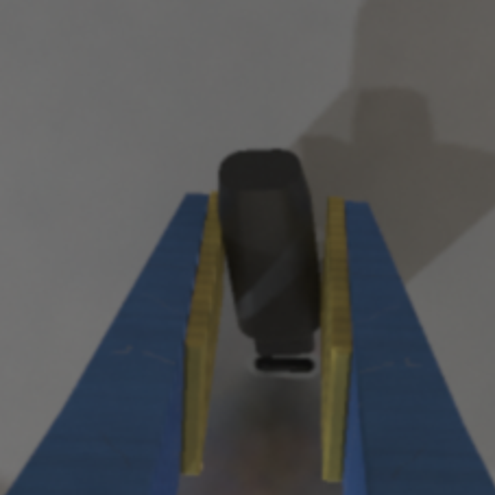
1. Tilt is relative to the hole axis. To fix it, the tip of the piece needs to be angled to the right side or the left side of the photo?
It needs to be angled to the left side.
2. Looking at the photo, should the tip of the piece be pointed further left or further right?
It should be pointed further left.
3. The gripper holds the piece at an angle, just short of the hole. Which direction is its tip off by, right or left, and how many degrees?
Right, 7.3 degrees
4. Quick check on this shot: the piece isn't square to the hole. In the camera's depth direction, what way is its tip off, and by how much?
Away from the camera, 6.8°
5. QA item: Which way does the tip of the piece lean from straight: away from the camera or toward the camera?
The tip leans 6.8° away from the camera.
